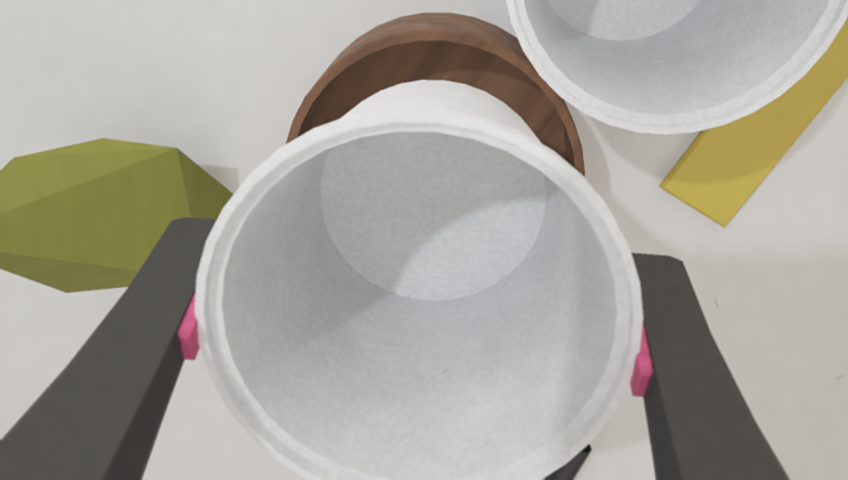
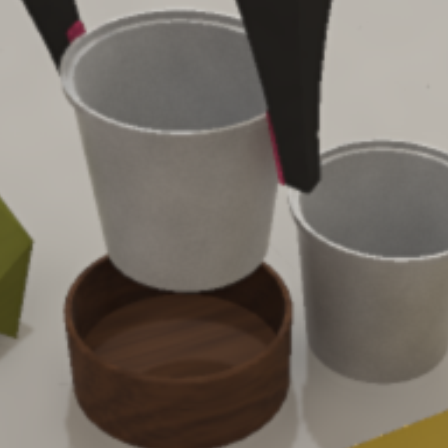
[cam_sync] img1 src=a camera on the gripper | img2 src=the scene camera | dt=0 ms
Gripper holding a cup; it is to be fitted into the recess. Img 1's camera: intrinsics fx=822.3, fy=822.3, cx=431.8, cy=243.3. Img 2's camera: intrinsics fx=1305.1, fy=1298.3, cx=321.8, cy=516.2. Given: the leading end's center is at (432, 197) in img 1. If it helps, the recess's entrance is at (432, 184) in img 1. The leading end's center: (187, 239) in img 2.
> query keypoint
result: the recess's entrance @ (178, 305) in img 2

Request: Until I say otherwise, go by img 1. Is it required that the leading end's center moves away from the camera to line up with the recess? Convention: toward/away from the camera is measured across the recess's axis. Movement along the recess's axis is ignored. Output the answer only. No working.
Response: Yes
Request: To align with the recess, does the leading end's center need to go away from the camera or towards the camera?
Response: Away
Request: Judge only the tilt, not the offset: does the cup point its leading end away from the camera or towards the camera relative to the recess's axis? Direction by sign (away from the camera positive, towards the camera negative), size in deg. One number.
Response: 0
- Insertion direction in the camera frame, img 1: [0.04, -0.39, 0.92]
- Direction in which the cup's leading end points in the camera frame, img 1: [0.04, -0.39, 0.92]
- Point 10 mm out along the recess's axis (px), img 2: (177, 272)
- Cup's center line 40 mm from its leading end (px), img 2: (181, 86)
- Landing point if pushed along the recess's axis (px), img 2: (189, 298)
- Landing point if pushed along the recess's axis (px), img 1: (437, 164)
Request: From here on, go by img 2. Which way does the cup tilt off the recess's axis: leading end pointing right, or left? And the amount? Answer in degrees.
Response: 0°
